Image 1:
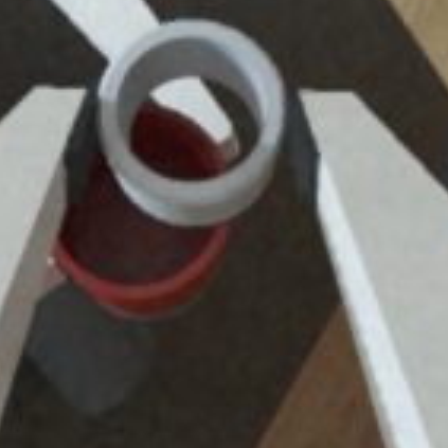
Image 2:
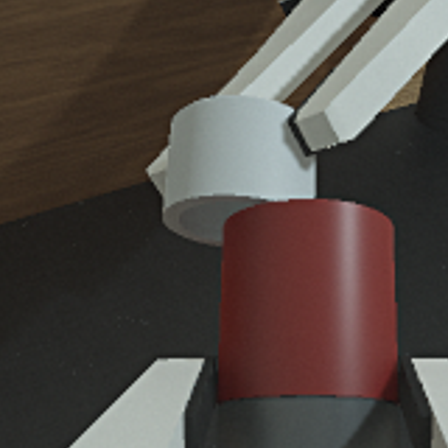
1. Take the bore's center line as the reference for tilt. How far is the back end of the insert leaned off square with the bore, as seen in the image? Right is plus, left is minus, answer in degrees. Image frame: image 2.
2°
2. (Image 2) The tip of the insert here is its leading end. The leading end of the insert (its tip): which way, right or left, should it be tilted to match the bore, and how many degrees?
Right, 2°
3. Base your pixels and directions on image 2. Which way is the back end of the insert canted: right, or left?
It's canted right.
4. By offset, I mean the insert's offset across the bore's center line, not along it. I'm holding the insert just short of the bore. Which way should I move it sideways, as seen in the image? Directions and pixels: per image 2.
Right.
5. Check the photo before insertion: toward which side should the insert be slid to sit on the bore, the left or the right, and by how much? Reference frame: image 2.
The right, 10.7 mm
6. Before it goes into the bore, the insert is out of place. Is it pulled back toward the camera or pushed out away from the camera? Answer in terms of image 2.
Pulled back
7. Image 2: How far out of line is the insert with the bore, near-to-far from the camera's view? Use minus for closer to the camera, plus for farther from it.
-0.8 mm
